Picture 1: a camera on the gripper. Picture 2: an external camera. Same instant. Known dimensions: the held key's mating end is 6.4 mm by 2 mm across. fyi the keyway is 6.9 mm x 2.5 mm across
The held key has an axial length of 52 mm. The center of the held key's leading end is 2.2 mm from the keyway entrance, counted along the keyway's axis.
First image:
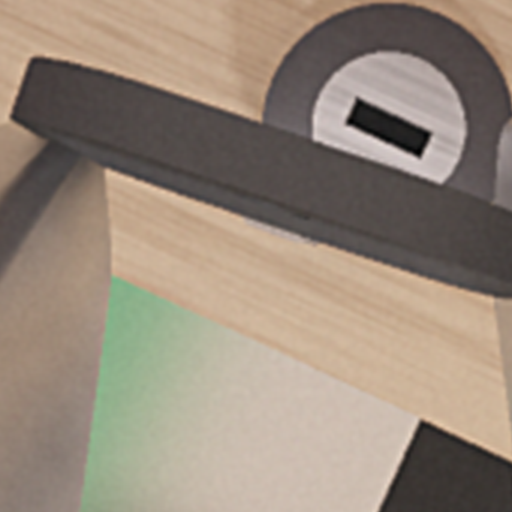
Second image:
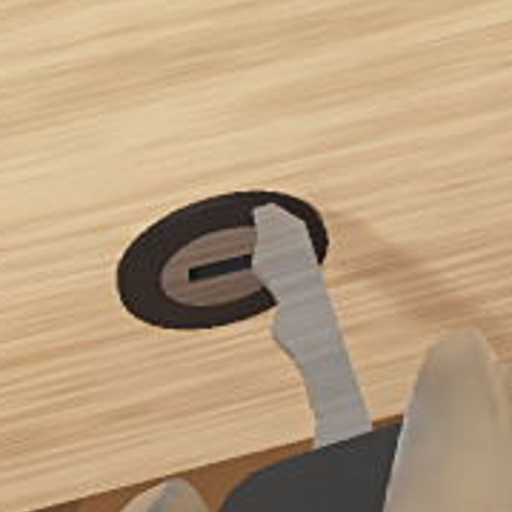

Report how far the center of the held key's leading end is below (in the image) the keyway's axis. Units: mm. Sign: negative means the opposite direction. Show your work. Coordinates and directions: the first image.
Tip at (290, 227), keyway at (388, 128)
Gap along the axis ≈ 2.2 mm
Pushed straight in, it lands at (290, 229)
Its miss has a component of 100.8 px toward the bottom of the picture
Scale that way ≈ 12.3 px/mm
Offset = 100.8 / 12.3 = 8.2 mm
Answer: 8.2
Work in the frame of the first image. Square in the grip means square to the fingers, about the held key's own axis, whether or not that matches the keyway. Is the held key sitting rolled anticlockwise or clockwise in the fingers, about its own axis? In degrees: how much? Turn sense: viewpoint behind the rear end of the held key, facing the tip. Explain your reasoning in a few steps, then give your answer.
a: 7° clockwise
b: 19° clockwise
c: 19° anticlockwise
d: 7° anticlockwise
Across its tip, its midline runs from (278, 223) to (301, 231)
Square in the fingers, that would run from (278, 227) to (302, 227)
So it's rolled about 19° clockwise
Answer: b
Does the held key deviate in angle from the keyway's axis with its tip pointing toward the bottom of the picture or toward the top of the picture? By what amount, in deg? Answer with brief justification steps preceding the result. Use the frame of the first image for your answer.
Tip at (290, 227)
50 mm back along its center line: (280, 169)
If it were straight, that would be at (280, 169)
The difference has a component of 0.0 px toward the bottom of the picture
At about 22.91 px/mm, that's 0.0 / 22.91 = 0.0 mm
Its rear end leans asin(0.0 / 50) = 0° that way
Answer: 0°
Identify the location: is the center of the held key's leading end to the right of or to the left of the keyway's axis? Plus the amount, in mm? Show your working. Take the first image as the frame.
Tip at (290, 227), keyway at (388, 128)
Gap along the axis ≈ 2.2 mm
Pushed straight in, it lands at (290, 229)
Its miss has a component of 98.5 px to the left
Scale that way ≈ 12.33 px/mm
Offset = 98.5 / 12.33 = 8.0 mm
Answer: 8.0 mm left
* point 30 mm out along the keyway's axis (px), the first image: (420, 66)
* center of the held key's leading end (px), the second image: (264, 211)
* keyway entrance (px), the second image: (224, 266)
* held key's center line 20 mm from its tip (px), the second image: (322, 396)
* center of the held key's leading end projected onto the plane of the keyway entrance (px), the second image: (257, 192)
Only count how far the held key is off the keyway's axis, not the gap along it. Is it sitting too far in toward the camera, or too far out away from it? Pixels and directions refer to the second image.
Too far in toward the camera
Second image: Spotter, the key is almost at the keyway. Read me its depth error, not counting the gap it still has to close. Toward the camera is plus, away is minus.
+10.3 mm
